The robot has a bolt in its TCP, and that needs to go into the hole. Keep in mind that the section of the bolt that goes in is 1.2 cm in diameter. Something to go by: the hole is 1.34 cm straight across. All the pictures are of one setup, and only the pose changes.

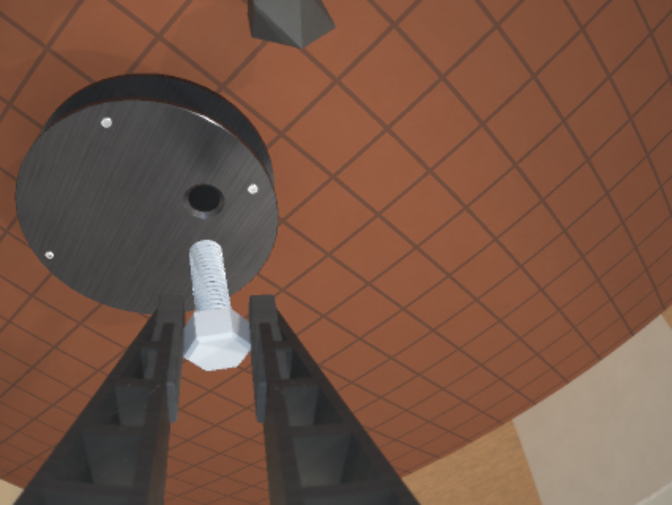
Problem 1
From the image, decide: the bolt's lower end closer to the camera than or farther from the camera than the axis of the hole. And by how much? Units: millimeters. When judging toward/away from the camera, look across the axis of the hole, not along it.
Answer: 0.0 mm

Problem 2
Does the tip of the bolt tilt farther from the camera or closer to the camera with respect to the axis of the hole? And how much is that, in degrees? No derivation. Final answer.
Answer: 3° closer

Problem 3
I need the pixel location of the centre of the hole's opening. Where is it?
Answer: (203, 201)

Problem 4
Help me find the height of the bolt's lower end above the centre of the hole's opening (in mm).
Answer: 30.6

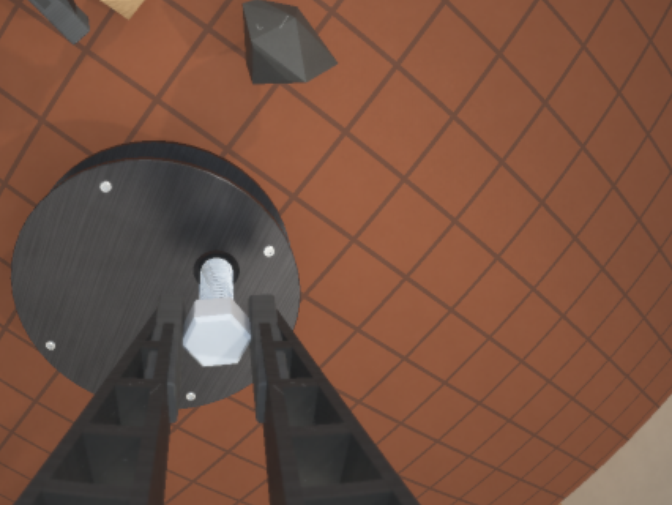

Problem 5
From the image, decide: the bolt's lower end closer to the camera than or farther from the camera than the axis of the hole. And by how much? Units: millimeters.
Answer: 0.0 mm

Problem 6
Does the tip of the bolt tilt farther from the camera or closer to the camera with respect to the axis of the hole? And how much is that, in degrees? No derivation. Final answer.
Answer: 0°

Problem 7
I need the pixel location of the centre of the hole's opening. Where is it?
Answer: (216, 271)

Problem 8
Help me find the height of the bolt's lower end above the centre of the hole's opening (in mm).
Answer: 0.2

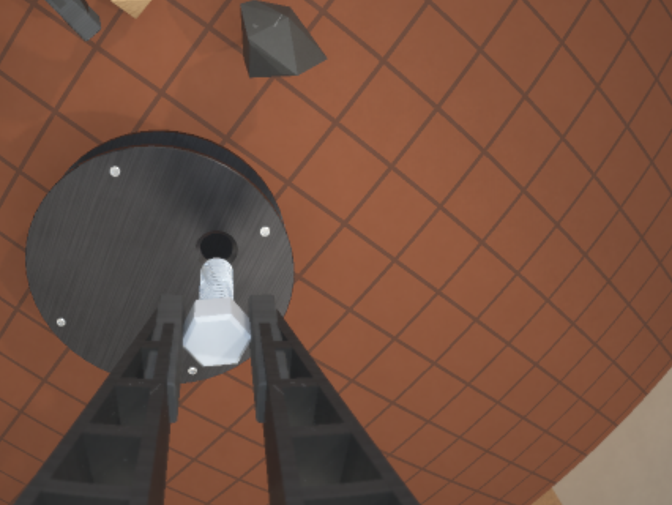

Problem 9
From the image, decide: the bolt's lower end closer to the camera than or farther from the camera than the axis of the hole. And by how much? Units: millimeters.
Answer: 0.0 mm

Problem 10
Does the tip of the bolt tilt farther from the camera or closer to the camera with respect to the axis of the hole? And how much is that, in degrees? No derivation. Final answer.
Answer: 0°

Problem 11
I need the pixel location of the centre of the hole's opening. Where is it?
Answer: (216, 250)

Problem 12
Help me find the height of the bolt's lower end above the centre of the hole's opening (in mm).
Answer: 18.1

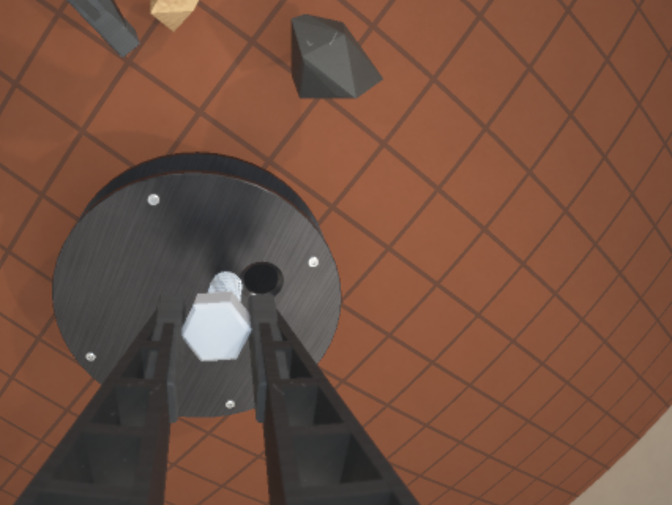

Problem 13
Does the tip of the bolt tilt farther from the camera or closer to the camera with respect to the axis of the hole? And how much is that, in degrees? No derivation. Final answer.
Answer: 12° farther

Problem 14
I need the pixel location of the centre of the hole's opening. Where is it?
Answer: (261, 281)

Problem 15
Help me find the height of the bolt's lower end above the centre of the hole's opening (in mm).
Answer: 1.4

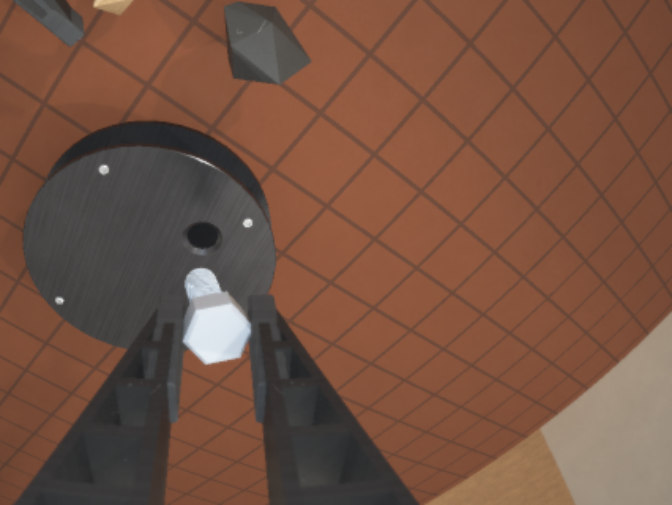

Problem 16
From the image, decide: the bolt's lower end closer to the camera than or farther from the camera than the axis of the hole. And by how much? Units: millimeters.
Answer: 2.1 mm closer

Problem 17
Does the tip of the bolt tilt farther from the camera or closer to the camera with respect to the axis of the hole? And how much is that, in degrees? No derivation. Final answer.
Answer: 18° farther

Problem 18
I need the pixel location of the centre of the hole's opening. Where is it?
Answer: (202, 238)

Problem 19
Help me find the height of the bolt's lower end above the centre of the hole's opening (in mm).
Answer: 31.8

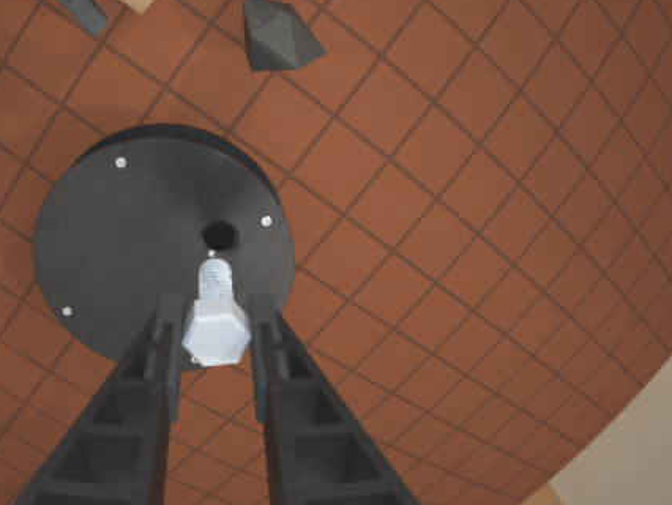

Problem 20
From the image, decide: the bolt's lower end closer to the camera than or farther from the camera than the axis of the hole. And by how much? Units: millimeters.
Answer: 1.6 mm farther

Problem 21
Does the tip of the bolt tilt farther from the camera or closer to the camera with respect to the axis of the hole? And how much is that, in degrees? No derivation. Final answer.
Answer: 0°

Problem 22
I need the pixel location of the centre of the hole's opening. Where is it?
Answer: (219, 239)

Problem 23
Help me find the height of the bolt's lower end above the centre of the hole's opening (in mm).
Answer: 25.1

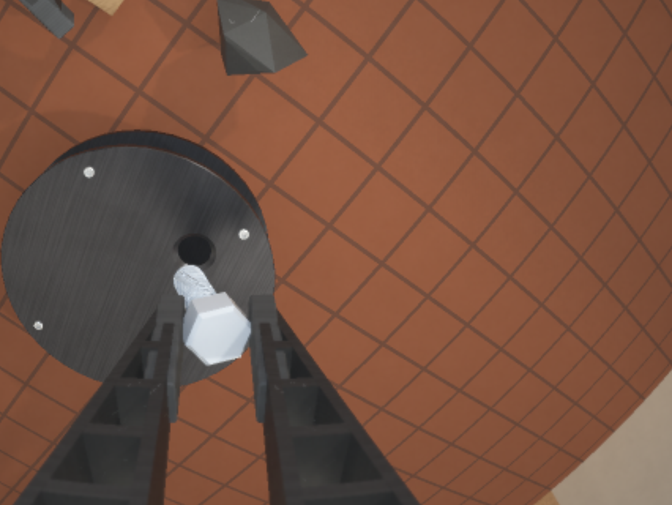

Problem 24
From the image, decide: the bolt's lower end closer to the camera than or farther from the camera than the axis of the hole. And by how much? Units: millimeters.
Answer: 4.5 mm farther

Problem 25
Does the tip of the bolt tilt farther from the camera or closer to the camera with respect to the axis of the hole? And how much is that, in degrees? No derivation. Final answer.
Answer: 7° farther

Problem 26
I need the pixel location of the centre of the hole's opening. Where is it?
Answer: (194, 253)

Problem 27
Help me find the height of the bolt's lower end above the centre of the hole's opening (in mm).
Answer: 13.0

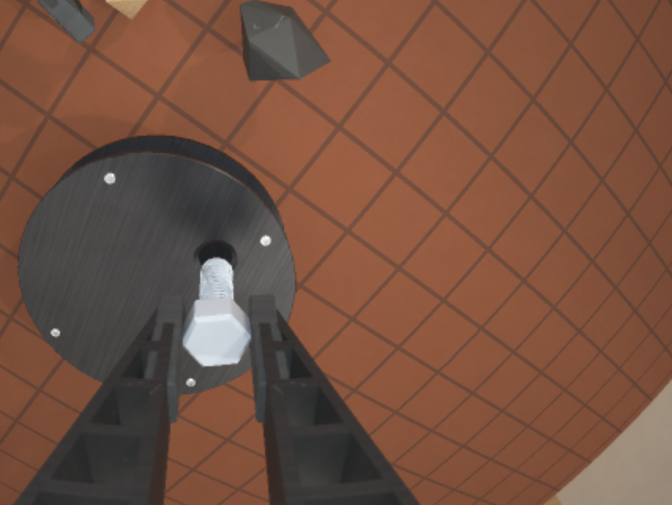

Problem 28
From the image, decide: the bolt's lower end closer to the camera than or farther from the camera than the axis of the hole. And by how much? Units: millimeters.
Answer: 0.1 mm closer

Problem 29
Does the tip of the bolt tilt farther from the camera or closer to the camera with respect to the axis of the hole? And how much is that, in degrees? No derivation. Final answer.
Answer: 0°

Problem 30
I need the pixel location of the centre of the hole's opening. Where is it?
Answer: (215, 259)

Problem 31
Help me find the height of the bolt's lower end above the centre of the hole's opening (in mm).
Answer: 9.9
